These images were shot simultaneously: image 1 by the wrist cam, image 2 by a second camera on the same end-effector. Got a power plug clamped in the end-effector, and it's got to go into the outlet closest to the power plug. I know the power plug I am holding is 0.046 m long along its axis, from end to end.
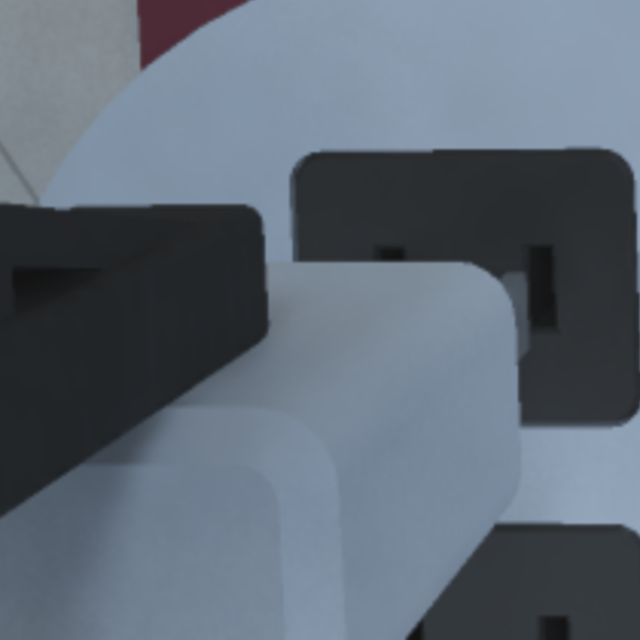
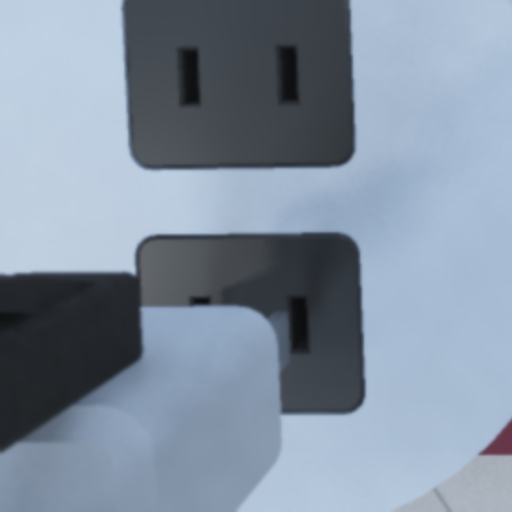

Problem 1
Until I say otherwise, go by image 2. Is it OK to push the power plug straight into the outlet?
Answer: Yes. It's lined up and straight, so guide it straight in.
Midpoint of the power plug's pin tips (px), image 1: [442, 310]
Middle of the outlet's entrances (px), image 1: [465, 289]
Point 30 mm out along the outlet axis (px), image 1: [284, 438]
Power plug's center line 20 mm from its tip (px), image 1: [323, 406]
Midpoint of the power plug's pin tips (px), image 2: [233, 336]
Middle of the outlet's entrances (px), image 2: [249, 324]
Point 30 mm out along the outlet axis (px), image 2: [125, 421]
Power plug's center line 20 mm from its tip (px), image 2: [151, 400]
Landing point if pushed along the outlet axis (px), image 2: [249, 323]
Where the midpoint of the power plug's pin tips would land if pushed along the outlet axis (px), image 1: [465, 290]
